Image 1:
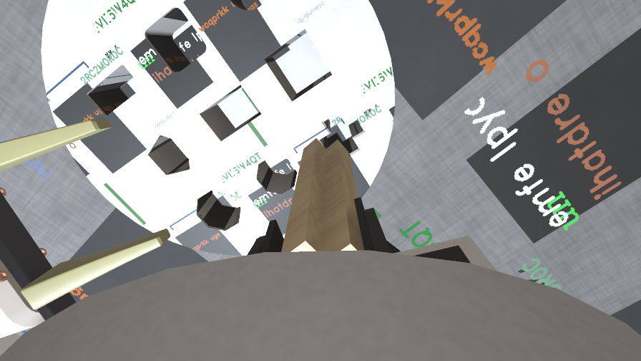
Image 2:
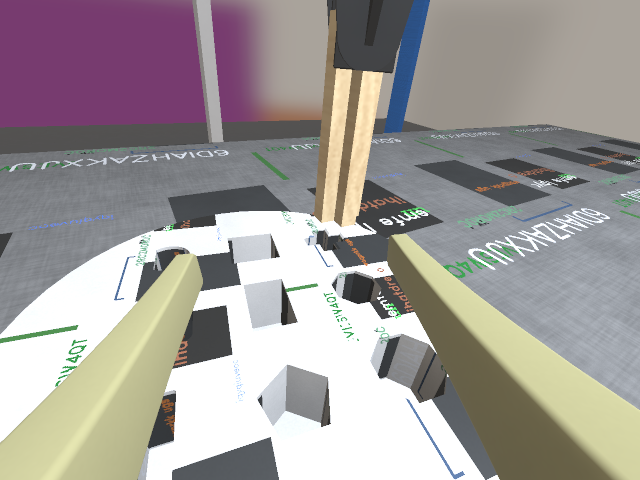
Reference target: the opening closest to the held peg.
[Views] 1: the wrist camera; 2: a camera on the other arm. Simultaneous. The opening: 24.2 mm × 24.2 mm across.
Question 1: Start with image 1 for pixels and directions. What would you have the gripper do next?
Turn the held peg 9 degrees clockwise, as seen from its tail end. Shift the held peg 10.1 mm right and 6.0 mm to the near side. Then slide it straight in.
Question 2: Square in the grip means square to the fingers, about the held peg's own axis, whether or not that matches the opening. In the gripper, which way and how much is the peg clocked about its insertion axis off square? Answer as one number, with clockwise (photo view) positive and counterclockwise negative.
-25°
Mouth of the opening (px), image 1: (341,135)
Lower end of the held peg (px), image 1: (325,160)
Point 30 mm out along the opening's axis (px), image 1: (344,152)
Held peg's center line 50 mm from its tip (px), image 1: (325,206)
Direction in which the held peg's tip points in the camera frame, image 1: [0.02, -0.40, 0.92]
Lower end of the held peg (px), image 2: (336,215)
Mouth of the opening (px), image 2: (324,238)
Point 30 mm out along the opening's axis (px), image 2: (328,194)
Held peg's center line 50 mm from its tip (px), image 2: (348,120)
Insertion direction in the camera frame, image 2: [-0.08, 0.84, 0.53]
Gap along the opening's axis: 22.0 mm
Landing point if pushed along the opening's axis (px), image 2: (332,248)
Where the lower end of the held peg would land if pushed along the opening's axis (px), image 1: (325,147)
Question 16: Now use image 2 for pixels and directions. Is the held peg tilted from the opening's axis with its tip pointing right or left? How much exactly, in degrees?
0 degrees
